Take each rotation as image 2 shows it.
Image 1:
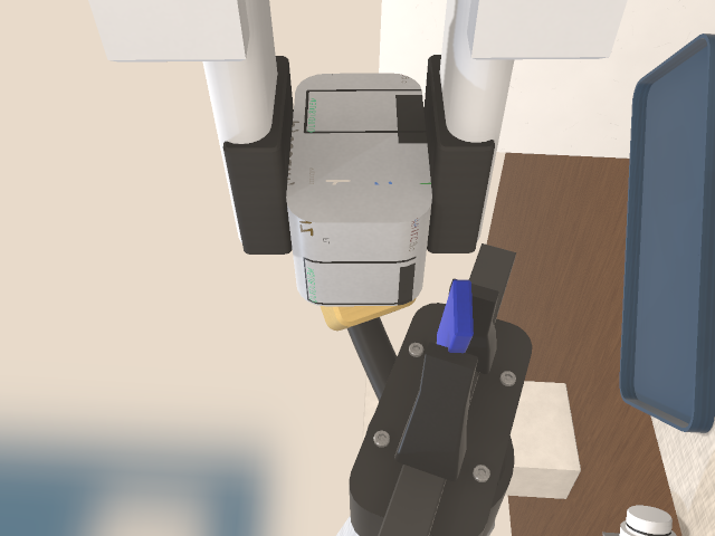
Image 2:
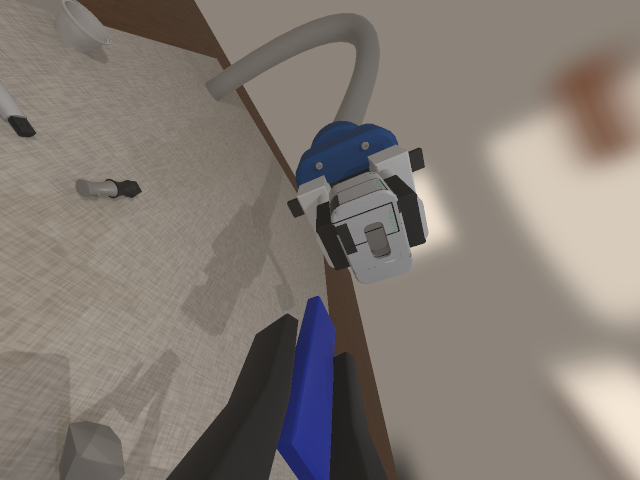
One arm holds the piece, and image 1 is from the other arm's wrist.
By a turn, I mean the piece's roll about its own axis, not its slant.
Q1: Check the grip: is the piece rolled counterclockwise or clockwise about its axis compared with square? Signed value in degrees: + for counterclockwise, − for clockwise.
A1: -20
